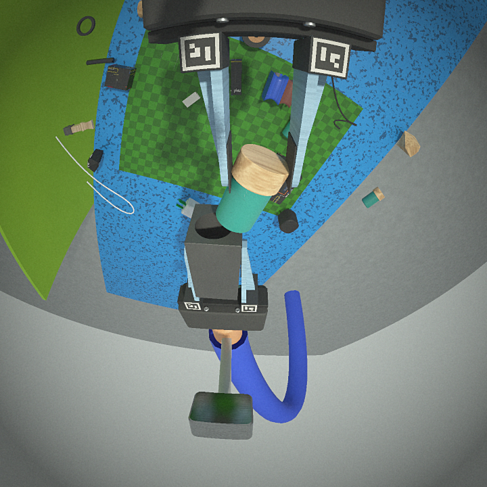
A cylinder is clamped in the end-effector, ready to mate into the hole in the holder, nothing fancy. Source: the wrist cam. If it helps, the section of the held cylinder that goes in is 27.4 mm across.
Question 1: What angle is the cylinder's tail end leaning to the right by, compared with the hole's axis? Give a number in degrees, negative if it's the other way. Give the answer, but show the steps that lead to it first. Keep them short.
Tip at (233, 219)
50 mm back along its center line: (265, 160)
If it were straight, that would be at (237, 153)
The difference has a component of 28.5 px to the right
At about 1.77 px/mm, that's 28.5 / 1.77 = 16.1 mm
Its tail end leans asin(16.1 / 50) = 19° that way, so its tip points to the left
Final answer: 19
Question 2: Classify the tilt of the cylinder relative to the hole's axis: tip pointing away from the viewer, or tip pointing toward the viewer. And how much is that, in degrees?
away, 2 degrees
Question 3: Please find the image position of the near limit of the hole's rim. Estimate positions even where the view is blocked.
(213, 239)
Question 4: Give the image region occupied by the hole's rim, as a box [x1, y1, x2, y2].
[194, 212, 233, 239]
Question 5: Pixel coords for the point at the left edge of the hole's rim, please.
(194, 225)
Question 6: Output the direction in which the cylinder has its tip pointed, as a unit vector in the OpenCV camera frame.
[-0.40, 0.61, 0.69]
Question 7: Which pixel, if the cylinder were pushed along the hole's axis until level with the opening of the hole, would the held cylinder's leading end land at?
(233, 225)
